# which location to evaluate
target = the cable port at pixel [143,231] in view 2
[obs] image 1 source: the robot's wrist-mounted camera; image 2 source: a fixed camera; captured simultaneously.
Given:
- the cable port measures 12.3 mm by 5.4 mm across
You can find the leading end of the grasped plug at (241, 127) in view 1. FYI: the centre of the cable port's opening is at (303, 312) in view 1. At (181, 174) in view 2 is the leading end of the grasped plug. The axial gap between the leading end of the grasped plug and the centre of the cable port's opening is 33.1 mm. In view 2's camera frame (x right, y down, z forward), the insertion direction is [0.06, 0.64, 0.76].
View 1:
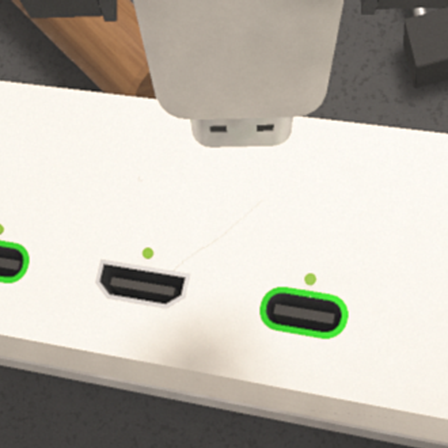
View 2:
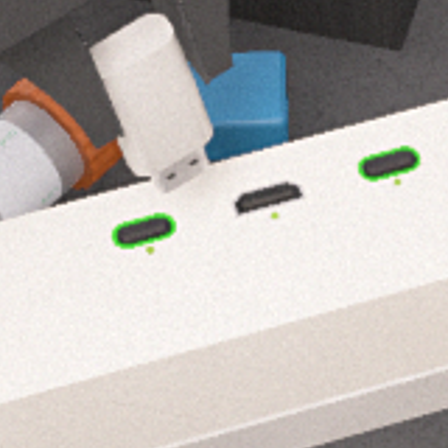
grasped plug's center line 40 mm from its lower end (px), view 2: (135, 59)
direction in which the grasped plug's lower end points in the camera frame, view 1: [0.01, 0.11, 0.99]
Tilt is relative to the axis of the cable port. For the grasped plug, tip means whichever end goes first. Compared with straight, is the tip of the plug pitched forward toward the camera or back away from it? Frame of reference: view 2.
The tip is pitched back away from the camera.
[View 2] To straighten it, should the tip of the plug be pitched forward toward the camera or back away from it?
The tip should be pitched forward toward the camera.
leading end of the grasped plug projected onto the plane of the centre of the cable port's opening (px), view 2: (192, 269)
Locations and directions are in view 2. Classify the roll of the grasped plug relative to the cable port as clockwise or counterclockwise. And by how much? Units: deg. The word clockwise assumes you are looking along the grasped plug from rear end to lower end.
counterclockwise, 14°
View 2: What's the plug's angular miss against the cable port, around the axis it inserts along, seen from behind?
14 degrees counterclockwise
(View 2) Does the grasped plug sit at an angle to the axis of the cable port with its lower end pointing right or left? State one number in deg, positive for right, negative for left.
+9
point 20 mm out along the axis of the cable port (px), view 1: (289, 273)
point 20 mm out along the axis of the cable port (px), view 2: (135, 174)
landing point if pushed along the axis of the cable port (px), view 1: (276, 228)
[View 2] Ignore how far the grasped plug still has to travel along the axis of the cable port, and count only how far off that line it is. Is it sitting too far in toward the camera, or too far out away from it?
Too far in toward the camera
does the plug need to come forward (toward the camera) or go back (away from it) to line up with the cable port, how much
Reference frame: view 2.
back, 11.6 mm
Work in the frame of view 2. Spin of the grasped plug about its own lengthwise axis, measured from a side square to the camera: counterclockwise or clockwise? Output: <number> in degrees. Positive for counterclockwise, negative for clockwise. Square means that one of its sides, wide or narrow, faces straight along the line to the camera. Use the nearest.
+12
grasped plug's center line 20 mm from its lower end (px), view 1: (239, 24)
